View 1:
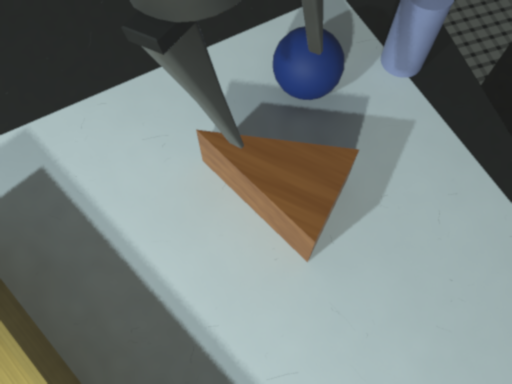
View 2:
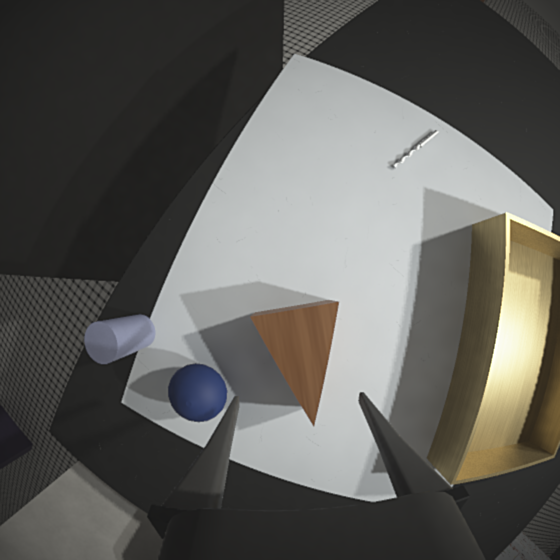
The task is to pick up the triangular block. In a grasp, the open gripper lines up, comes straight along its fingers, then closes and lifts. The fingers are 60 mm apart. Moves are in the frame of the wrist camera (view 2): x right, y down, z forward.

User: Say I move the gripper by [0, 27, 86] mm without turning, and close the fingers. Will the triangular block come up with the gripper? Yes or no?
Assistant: Yes

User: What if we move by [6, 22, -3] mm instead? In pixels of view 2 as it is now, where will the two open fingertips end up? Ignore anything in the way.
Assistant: [252, 440] and [368, 434]

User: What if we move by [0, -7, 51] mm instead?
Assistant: [249, 360] and [339, 358]

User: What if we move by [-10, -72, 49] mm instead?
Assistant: [233, 261] and [327, 260]
